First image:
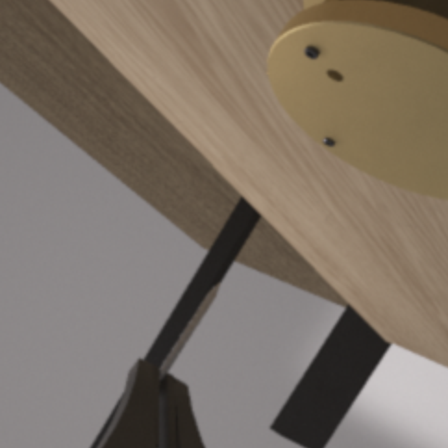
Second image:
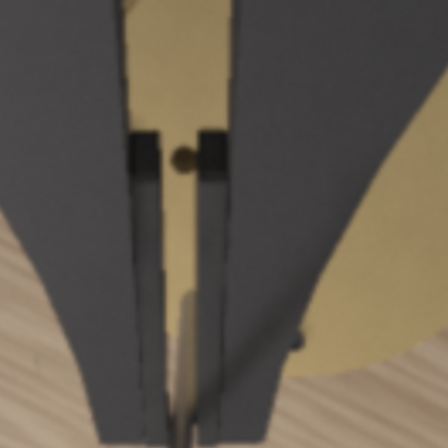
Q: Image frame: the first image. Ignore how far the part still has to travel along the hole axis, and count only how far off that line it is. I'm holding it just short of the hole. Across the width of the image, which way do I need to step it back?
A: To the left.
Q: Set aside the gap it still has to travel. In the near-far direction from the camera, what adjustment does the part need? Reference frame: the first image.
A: Move it farther from the camera.
